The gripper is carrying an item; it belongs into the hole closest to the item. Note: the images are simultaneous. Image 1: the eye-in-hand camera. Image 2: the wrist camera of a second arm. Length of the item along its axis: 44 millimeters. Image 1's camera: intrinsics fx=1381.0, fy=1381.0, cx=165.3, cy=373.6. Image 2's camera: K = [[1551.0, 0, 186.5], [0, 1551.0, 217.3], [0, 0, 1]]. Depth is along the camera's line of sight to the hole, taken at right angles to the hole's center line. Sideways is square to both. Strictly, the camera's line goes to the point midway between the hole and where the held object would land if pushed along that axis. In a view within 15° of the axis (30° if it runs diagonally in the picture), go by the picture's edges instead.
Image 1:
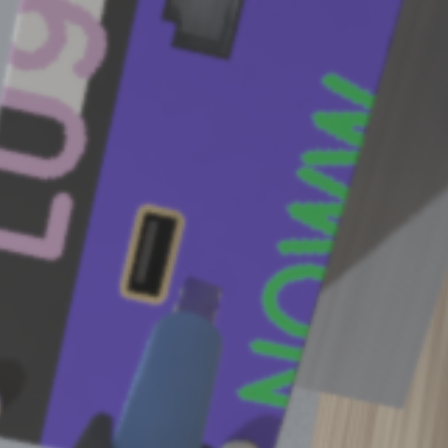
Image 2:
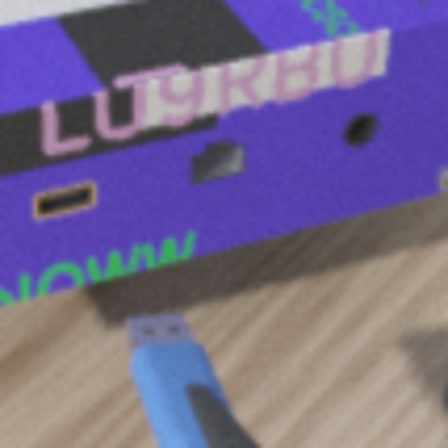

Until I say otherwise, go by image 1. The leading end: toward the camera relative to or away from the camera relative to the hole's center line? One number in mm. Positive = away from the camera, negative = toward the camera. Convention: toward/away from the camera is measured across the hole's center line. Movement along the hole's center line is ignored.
-3.1

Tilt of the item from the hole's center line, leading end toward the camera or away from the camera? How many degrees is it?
Toward, 6.4°

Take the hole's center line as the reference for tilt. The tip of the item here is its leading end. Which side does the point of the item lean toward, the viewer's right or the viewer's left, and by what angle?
The viewer's right, 9.5°

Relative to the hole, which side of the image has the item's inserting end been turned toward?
Right

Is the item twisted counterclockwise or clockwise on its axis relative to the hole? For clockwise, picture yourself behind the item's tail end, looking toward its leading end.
Clockwise

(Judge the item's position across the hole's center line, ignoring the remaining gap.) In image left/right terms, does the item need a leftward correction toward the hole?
Yes

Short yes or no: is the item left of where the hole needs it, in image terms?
No

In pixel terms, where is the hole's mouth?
(152, 254)

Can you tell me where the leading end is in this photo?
(188, 323)

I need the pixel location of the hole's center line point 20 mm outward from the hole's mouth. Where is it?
(154, 295)

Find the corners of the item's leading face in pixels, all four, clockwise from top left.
(187, 273), (223, 287), (189, 371), (154, 358)

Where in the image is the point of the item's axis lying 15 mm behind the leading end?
(172, 382)

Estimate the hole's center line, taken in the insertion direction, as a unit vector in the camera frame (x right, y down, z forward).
[-0.02, -0.35, 0.94]

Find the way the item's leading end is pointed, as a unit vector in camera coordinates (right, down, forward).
[0.13, -0.46, 0.88]

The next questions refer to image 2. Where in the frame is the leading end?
(154, 324)

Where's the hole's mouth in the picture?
(65, 200)

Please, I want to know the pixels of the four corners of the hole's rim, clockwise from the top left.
(37, 197), (91, 184), (92, 203), (38, 216)

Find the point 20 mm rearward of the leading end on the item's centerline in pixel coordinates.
(177, 382)

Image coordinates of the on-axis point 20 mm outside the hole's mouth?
(96, 253)

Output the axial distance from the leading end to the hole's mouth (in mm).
42.3 mm

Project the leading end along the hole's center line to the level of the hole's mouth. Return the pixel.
(83, 206)

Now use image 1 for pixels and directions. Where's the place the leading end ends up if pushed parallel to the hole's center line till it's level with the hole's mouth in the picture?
(177, 232)
